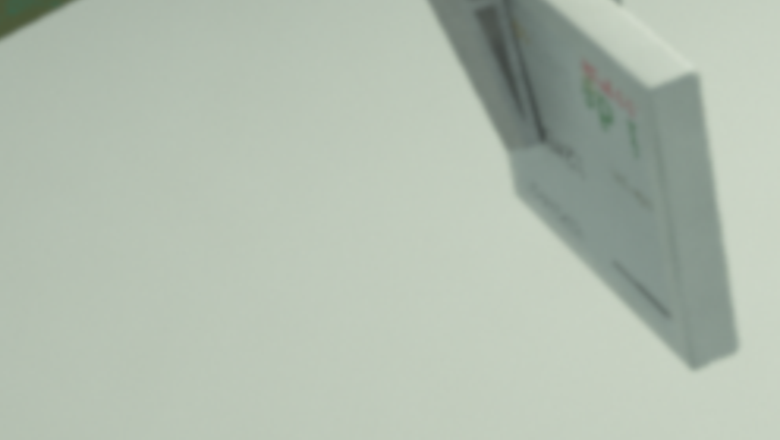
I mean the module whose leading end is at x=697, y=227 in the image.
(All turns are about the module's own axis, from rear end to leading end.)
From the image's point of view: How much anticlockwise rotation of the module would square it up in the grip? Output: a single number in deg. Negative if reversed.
-6
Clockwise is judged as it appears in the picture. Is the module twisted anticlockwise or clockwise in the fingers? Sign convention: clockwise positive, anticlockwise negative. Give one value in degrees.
-6
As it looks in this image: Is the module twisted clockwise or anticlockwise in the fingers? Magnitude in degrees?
anticlockwise, 6°
